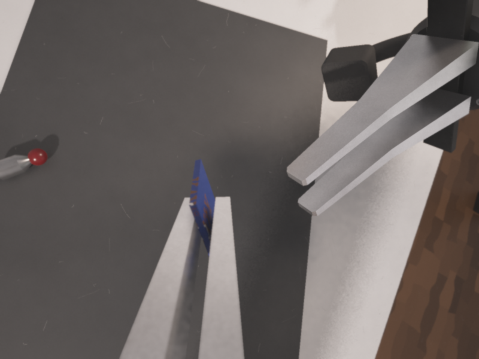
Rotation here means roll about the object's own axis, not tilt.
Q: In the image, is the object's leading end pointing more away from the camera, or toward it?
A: away
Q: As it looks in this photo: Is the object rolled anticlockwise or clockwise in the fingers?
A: anticlockwise
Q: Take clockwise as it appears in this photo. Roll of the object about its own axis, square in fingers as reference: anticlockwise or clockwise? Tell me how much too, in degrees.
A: 14° anticlockwise
